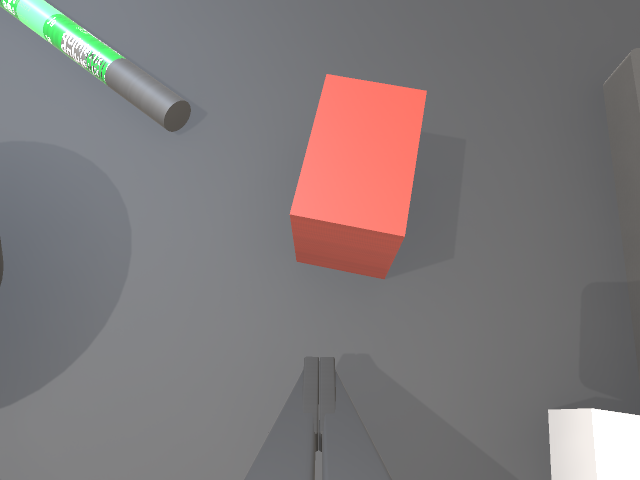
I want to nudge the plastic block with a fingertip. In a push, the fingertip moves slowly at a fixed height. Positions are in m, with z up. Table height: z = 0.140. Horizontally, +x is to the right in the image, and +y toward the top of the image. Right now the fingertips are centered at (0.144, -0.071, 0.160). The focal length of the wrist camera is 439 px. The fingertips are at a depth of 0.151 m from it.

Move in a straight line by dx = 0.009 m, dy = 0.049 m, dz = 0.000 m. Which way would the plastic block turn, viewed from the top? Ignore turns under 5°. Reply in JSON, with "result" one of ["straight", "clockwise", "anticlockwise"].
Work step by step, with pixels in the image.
The push goes from (319, 365) to (343, 233).
In the image, it goes mostly up.
The center of mass is at (357, 182). Projected to the push's height, it's at (356, 186).
The push's line passes through the center of mass.
Pushing up, through the center of mass, slides it with almost no turn.
Answer: {"result": "straight"}

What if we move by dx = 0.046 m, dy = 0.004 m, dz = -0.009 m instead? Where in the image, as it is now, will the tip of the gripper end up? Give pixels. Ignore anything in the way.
(444, 356)

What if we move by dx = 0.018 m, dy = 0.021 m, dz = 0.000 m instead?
(369, 306)

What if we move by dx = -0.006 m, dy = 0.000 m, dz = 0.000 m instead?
(301, 365)

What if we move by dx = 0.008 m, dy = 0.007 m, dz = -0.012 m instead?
(341, 350)

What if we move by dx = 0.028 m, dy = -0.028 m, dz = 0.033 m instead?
(431, 467)

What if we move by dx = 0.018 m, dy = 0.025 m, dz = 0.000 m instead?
(369, 293)
